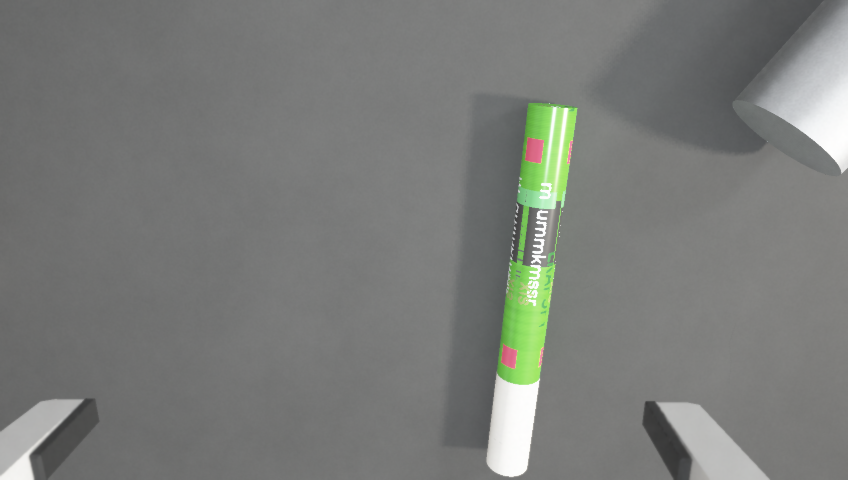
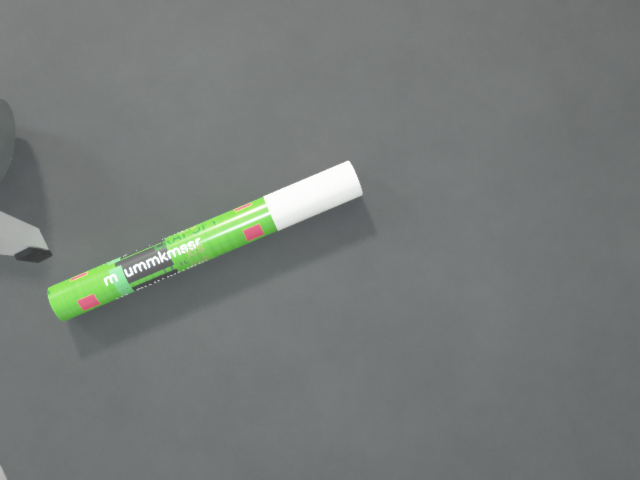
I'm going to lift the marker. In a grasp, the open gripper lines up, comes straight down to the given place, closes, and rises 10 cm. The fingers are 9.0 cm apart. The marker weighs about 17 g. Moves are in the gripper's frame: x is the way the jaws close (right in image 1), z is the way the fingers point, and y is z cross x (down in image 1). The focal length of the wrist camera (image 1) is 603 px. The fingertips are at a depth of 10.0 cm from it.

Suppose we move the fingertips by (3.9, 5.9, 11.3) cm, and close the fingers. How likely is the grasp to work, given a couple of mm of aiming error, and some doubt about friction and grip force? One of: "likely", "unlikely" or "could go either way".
could go either way

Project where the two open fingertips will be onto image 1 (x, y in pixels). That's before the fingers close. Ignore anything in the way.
(387, 376) and (629, 378)

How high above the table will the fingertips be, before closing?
1.3 cm

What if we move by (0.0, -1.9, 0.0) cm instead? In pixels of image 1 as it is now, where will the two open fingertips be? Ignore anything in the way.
(78, 302) and (655, 304)

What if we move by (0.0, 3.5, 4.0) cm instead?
(207, 441) and (572, 443)
